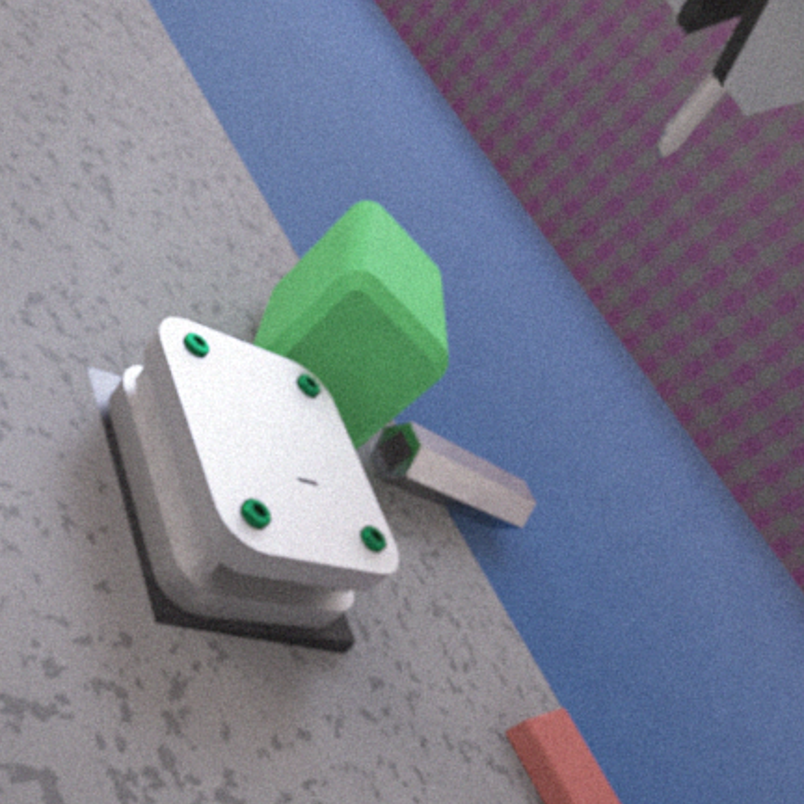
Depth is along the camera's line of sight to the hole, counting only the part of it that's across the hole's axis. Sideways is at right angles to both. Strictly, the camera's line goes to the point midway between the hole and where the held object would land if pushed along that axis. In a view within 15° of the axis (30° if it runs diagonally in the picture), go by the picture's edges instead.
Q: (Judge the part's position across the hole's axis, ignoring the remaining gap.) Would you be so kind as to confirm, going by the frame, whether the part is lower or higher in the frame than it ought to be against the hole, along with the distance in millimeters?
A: Lower, 1 mm

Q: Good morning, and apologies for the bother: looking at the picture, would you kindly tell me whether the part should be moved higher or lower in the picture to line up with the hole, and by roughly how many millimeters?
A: Higher, by 1 mm

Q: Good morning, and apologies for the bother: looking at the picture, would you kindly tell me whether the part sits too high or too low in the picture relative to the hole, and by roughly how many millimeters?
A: Too low, by 1 mm

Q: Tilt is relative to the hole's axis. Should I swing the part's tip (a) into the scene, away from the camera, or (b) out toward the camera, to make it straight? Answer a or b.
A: a

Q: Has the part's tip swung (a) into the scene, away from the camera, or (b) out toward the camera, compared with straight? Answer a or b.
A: b

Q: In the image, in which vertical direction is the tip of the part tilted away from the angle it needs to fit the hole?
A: Down

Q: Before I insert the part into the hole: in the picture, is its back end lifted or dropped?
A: Lifted
